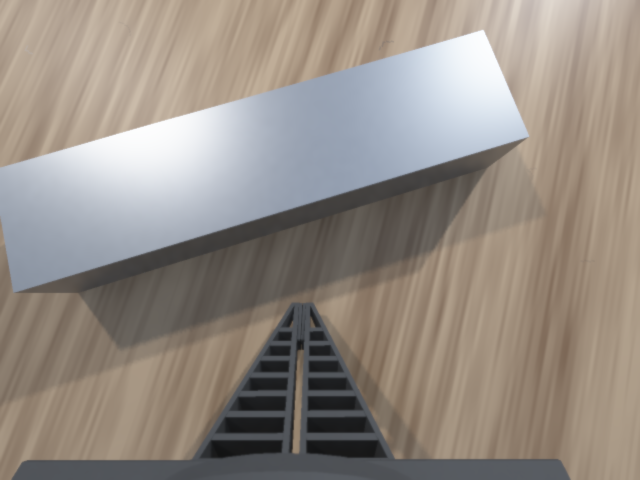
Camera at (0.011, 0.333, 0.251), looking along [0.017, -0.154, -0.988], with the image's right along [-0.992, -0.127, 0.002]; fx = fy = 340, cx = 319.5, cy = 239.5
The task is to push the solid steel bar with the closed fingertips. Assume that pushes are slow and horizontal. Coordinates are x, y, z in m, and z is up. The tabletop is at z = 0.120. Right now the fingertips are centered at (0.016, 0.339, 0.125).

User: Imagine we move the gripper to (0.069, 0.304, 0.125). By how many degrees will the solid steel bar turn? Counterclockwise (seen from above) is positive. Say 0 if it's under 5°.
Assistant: -17

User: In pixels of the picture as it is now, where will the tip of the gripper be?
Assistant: (177, 197)
